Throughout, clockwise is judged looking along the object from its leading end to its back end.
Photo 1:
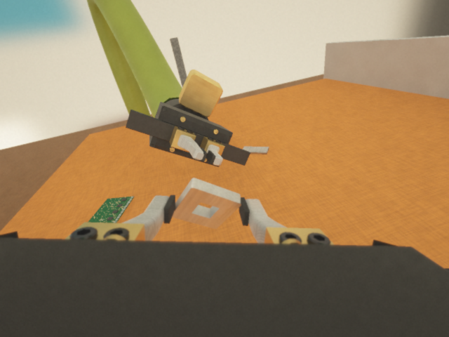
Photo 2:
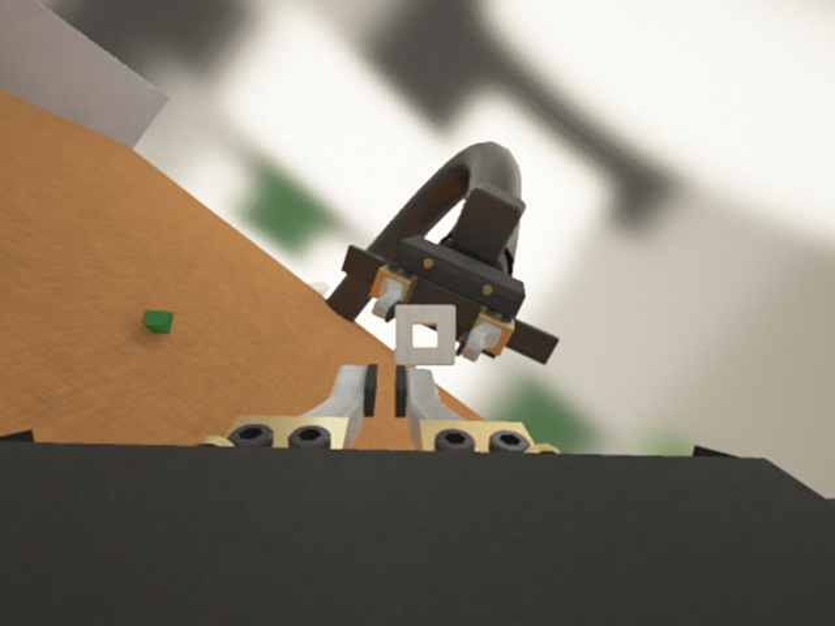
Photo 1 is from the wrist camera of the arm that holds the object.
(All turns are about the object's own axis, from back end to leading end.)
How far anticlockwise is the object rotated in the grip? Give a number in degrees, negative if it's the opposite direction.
25
